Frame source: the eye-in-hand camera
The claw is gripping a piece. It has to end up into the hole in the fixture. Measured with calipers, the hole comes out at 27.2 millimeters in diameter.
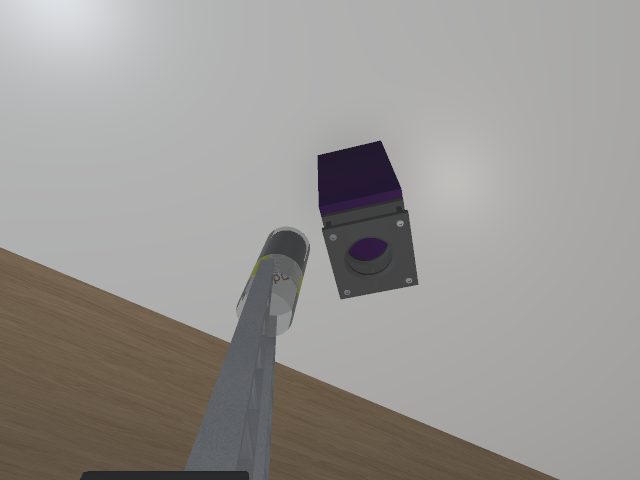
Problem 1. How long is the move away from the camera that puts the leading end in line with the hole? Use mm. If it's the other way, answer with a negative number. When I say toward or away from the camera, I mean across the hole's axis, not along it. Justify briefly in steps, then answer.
Leading end at x=288, y=245, hole at x=370, y=258
Gap along the axis ≈ 10.0 mm
Pushed straight in, it lands at x=289, y=236
Its miss has a component of 26.9 px toward the camera
Scale that way ≈ 1.43 px/mm
Offset = 26.9 / 1.43 = 18.8 mm
=> 18.8
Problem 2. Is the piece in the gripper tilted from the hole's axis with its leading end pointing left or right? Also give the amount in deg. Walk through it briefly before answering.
Leading end at x=288, y=245
30 mm back along its center line: x=278, y=274
If it were straight, that would be at x=285, y=277
The difference has a component of 6.5 px left
At about 1.99 px/mm, that's 6.5 / 1.99 = 3.3 mm
Its back end leans asin(3.3 / 30) = 6° that way, so its leading end points right
=> Right, 6 degrees
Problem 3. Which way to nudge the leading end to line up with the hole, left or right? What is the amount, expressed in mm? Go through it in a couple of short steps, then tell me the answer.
Leading end at x=288, y=245, hole at x=370, y=258
Gap along the axis ≈ 10.0 mm
Pushed straight in, it lands at x=289, y=236
Its miss has a component of 79.2 px left
Scale that way ≈ 1.69 px/mm
Offset = 79.2 / 1.69 = 46.9 mm
=> Right, 46.9 mm
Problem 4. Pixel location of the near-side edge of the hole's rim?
x=369, y=239
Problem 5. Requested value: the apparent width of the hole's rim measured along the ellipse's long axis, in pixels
45 px
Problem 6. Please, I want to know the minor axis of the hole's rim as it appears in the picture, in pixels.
37 px
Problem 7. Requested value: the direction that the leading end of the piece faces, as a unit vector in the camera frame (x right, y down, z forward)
[0.11, -0.48, 0.87]
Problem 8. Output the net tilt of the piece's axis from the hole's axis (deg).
7 degrees
